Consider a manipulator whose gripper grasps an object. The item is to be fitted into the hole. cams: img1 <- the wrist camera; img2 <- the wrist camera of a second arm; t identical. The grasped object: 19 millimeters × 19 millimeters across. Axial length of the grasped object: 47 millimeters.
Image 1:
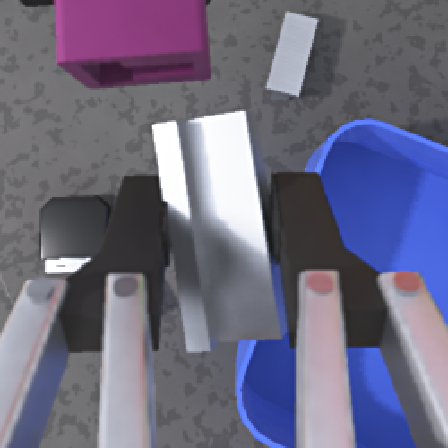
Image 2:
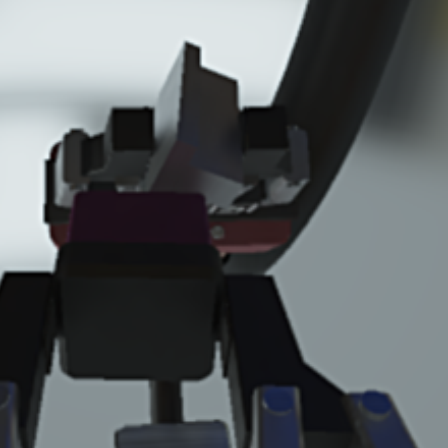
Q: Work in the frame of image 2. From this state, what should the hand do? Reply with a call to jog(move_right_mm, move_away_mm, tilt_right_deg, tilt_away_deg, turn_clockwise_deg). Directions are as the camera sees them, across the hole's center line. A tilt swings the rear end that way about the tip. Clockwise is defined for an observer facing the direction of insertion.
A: jog(-14.0, 9.0, -5, 4, 21)
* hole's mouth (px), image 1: (142, 71)
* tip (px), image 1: (209, 117)
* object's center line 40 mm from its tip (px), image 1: (238, 298)
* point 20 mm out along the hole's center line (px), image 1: (147, 167)
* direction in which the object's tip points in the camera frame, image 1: [-0.16, -0.98, 0.09]
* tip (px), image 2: (197, 184)
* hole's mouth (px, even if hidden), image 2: (139, 243)
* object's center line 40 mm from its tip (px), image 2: (201, 93)
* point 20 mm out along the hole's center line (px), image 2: (139, 192)
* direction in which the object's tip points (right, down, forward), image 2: [-0.09, 0.63, -0.77]
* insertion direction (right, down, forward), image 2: [-0.01, 0.57, -0.82]
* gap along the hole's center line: 9.5 mm
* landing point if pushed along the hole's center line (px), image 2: (200, 208)
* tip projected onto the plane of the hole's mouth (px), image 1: (206, 76)
